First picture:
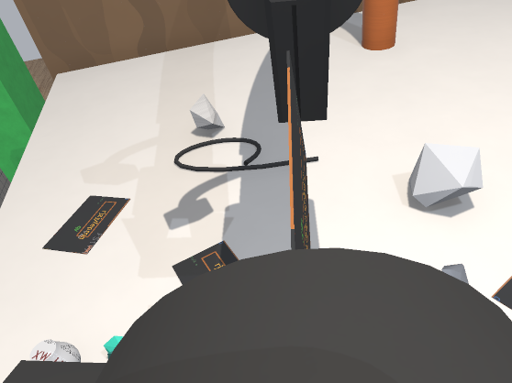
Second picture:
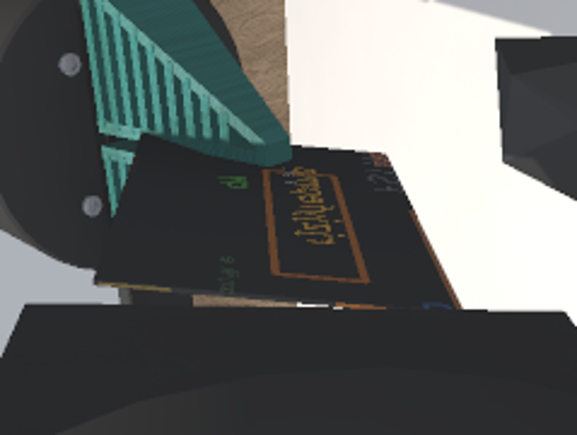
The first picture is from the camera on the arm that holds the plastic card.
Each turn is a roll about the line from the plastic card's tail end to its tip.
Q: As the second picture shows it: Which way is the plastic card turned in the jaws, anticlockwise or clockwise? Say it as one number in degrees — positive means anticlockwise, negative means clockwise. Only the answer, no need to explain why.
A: -10

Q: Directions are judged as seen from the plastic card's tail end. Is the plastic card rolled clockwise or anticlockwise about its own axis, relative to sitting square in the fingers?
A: anticlockwise

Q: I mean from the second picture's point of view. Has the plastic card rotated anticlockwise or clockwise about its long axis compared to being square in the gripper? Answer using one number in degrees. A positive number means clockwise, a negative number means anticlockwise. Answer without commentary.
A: 10
